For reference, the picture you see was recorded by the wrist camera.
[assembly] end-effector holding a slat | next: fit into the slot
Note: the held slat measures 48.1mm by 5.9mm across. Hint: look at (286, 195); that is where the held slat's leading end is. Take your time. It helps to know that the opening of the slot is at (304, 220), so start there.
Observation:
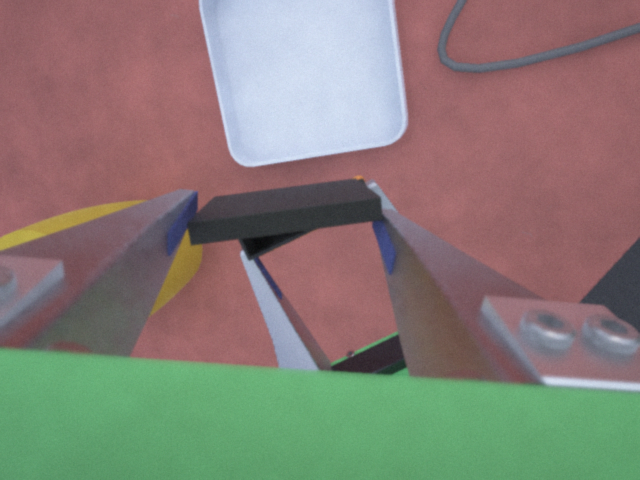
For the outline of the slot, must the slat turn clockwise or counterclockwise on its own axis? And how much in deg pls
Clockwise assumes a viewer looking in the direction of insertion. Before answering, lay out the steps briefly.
Across its leading end, its midline runs from (215, 205) to (356, 186)
Matched to the slot, that would run from (223, 226) to (350, 164)
So it's rolled about 19° clockwise
Answer: counterclockwise, 19°
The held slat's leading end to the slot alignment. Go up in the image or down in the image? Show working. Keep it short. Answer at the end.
Leading end at (286, 195), slot at (304, 220)
Gap along the axis ≈ 14.1 mm
Pushed straight in, it lands at (290, 195)
Its miss has a component of 25.2 px up in the image
Scale that way ≈ 2.7 px/mm
Offset = 25.2 / 2.7 = 9.3 mm
Answer: down
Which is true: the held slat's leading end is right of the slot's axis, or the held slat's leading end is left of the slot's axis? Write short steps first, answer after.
Leading end at (286, 195), slot at (304, 220)
Gap along the axis ≈ 14.1 mm
Pushed straight in, it lands at (290, 195)
Its miss has a component of 14.0 px left
Scale that way ≈ 2.69 px/mm
Offset = 14.0 / 2.69 = 5.2 mm
Answer: left
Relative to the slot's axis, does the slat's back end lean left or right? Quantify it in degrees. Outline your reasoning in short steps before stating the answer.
Leading end at (286, 195)
30 mm back along its center line: (286, 211)
If it were straight, that would be at (274, 198)
The difference has a component of 11.2 px right
At about 3.63 px/mm, that's 11.2 / 3.63 = 3.1 mm
Its back end leans asin(3.1 / 30) = 6° that way, so its leading end points left
Answer: right, 6°
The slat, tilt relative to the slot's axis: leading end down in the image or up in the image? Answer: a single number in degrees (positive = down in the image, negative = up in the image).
-7
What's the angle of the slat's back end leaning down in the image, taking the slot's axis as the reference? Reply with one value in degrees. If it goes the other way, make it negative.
+7
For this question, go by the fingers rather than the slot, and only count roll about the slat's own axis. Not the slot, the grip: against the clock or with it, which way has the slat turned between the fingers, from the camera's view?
against
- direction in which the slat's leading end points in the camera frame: [-0.06, -0.24, 0.97]
